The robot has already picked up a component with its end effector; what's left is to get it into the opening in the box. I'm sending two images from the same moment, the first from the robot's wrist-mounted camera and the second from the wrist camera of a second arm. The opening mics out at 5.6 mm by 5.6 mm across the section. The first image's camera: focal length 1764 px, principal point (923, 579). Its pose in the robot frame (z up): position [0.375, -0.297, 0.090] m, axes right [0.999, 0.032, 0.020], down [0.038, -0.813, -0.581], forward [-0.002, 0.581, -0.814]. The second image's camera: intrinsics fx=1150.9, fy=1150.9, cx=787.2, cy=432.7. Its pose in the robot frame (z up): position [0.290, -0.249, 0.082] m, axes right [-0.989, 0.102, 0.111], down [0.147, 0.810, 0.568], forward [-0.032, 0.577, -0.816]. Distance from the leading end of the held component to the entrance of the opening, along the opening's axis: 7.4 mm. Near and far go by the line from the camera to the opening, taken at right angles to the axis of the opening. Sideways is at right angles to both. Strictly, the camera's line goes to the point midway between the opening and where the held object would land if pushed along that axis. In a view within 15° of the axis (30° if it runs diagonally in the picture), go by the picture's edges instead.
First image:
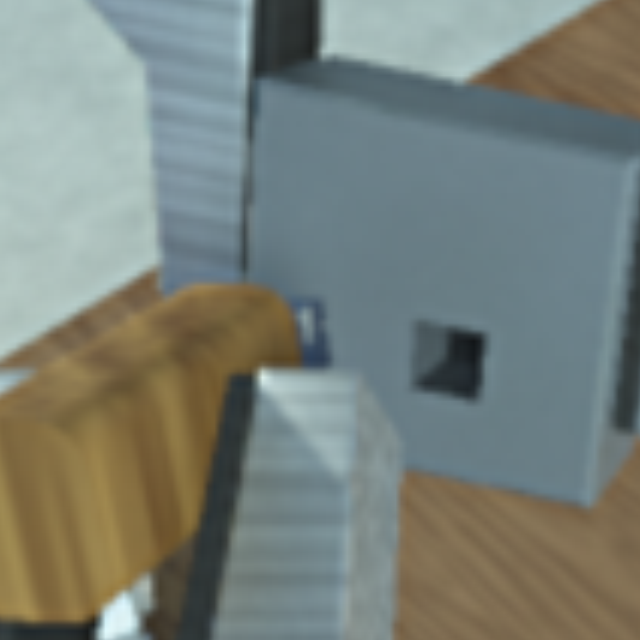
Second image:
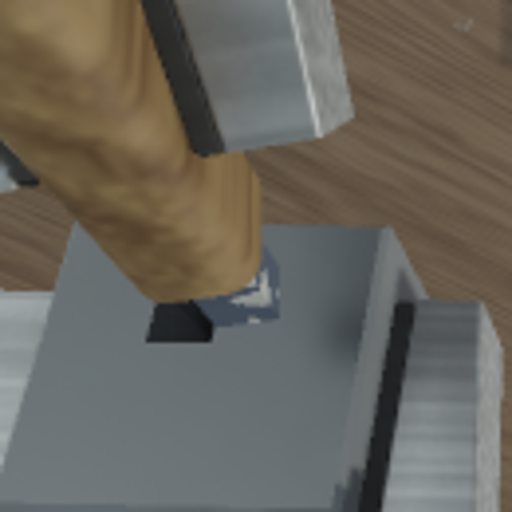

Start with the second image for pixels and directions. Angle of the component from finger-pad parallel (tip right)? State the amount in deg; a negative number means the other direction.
-3
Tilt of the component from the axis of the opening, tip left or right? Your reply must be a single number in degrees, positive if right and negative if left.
-1
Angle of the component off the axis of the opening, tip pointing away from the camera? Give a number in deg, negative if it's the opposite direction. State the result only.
-1
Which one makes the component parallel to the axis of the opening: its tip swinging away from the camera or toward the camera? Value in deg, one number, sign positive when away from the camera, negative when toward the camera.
+1
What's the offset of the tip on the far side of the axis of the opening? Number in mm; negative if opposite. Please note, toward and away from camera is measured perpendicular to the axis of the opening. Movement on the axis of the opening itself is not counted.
-8
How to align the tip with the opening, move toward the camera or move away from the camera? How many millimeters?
Away, 8 mm
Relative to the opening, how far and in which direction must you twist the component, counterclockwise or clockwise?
Twist it 12° clockwise.
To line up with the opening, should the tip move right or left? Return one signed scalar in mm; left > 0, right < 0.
+5
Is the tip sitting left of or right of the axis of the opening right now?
Right
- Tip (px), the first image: (295, 330)
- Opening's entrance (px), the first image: (447, 361)
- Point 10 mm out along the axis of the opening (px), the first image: (403, 397)
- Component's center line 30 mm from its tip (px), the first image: (86, 476)
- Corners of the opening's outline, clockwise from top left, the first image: (414, 318), (486, 334), (479, 402), (409, 388)
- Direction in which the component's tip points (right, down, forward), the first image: [0.08, -0.41, 0.91]
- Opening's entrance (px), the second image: (185, 314)
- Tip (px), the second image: (250, 298)
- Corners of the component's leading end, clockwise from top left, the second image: (219, 277), (281, 268), (281, 320), (218, 329)
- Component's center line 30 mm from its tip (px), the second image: (42, 22)
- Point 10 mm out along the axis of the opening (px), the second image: (127, 253)
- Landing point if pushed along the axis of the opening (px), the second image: (284, 341)
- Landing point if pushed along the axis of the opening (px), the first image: (334, 306)
